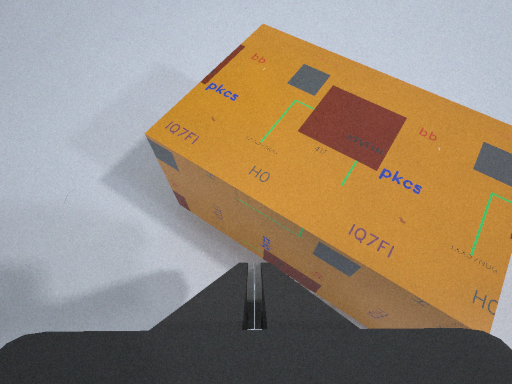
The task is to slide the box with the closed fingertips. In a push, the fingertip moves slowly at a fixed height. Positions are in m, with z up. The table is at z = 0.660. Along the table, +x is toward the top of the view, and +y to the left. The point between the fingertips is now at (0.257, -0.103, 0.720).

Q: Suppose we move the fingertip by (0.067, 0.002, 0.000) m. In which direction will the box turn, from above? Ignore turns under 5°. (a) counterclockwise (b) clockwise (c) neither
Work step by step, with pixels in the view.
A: The push goes from (254, 274) to (251, 133).
In the view, it goes mostly up.
The center of mass is at (326, 177). Projected to the push's height, it's at (337, 149).
The push's line passes left of the center of mass.
Pushing up, left of the center of mass, turns it clockwise.
Answer: b
